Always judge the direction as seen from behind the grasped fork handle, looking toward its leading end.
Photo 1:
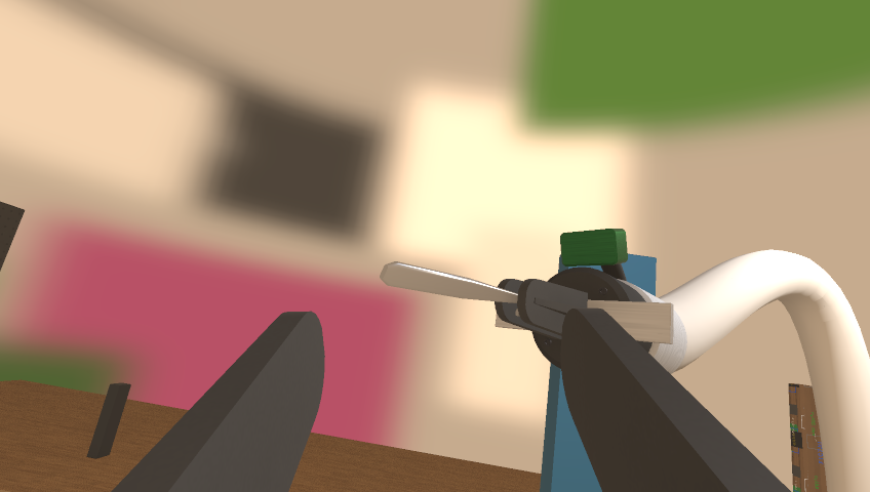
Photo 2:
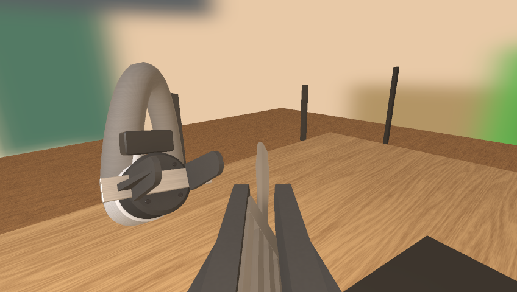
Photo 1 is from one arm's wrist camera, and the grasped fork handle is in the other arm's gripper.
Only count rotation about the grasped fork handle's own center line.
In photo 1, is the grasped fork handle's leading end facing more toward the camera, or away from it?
toward
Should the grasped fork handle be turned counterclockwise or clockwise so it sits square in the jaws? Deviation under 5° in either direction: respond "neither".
clockwise
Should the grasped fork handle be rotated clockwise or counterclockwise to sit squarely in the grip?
clockwise
